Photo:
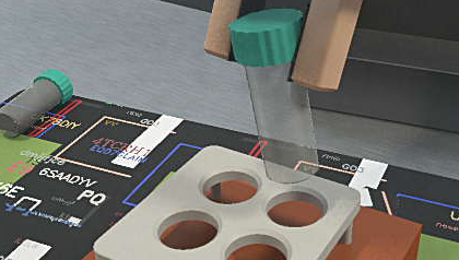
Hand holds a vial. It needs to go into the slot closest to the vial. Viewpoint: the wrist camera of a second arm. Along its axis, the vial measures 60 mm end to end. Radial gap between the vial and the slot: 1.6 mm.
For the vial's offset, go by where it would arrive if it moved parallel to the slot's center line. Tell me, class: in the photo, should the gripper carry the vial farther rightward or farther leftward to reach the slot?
It should carry it farther rightward.

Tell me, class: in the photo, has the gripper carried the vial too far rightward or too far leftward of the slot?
It has carried it too far leftward.

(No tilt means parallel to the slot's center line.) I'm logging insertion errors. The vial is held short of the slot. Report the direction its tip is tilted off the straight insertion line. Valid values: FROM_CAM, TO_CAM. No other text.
TO_CAM

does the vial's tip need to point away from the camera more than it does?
yes

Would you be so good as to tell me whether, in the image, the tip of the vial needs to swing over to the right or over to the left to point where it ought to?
It needs to swing 9° over to the left.

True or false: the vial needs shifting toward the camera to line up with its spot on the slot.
False
